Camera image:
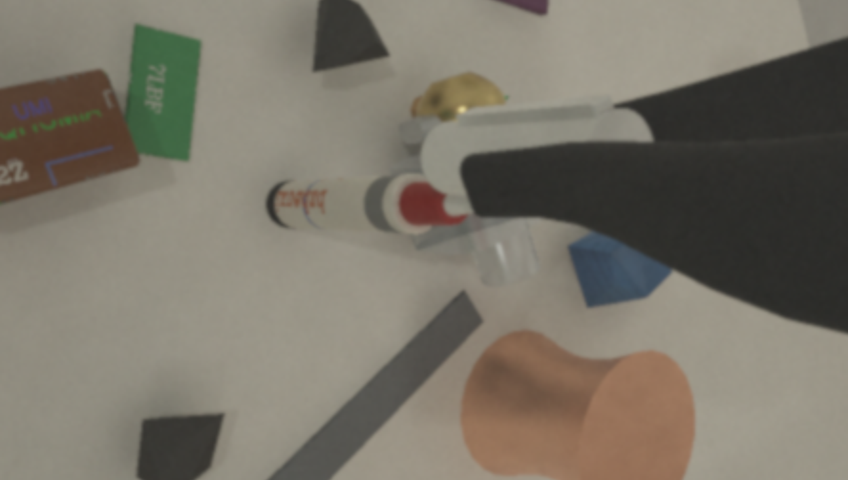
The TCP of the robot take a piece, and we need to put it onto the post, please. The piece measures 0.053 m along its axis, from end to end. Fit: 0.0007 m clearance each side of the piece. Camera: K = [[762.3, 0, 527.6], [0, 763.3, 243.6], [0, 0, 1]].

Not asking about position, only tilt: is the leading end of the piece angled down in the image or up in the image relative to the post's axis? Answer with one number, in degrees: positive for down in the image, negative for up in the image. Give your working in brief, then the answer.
Leading end at (451, 158)
10 mm back along its center line: (476, 157)
If it were straight, that would be at (478, 155)
The difference has a component of 1.9 px down in the image
At about 4.66 px/mm, that's 1.9 / 4.66 = 0.4 mm
Its rear end leans asin(0.4 / 10) = 2° that way, so its leading end points up in the image
Answer: -2
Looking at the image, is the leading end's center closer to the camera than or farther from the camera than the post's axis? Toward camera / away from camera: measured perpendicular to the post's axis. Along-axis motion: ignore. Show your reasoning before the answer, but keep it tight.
Leading end at (451, 158), post at (480, 203)
Gap along the axis ≈ 2.4 mm
Pushed straight on, it lands at (445, 158)
Its miss has a component of 33.0 px closer to the camera
Scale that way ≈ 3.46 px/mm
Offset = 33.0 / 3.46 = 9.5 mm
Answer: closer
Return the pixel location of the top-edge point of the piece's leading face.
(450, 121)
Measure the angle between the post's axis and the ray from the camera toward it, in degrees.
38°
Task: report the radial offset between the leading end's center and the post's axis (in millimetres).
14.4 mm
